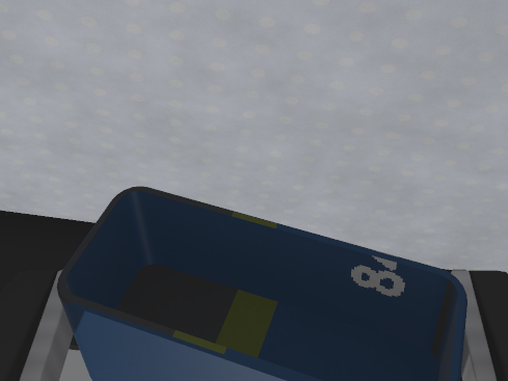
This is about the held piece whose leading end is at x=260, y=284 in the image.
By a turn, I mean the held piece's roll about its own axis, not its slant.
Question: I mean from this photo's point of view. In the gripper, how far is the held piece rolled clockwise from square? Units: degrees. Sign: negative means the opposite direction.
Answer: 18
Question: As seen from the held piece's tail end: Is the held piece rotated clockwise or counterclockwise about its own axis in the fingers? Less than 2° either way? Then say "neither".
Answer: counterclockwise
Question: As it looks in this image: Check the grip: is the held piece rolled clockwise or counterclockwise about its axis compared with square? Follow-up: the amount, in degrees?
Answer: 18° clockwise
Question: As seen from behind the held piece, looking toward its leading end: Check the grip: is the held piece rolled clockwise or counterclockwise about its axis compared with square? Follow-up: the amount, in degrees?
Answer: 18° counterclockwise
